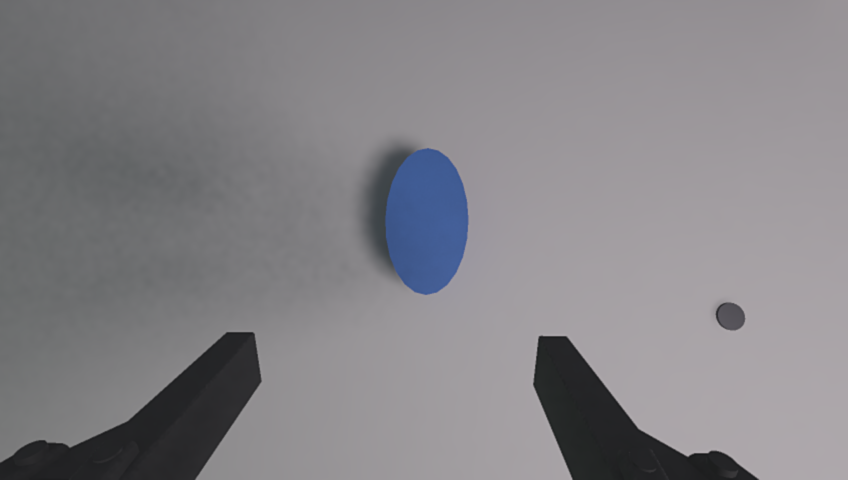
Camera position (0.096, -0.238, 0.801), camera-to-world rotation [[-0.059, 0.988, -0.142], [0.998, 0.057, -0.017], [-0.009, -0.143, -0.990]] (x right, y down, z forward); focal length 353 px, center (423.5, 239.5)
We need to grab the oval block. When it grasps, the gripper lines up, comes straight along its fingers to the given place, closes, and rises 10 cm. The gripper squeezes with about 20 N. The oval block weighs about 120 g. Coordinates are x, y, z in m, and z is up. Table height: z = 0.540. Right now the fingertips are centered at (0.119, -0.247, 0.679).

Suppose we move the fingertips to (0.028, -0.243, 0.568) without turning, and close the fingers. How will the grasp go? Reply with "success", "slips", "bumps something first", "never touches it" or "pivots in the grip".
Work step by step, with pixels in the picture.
Open fingertips: (358, 190) and (493, 191)
Their height above the table: 0.028 m
Way in: clear.
The fingers overlap it by 0.010 m from their tips.
Width at the pads: 0.052 m
Once gripped, the pads press on it about 5° from head-on.
Weight: about 120 g
Center of mass: (426, 223)
The pads can hold that.
Answer: success
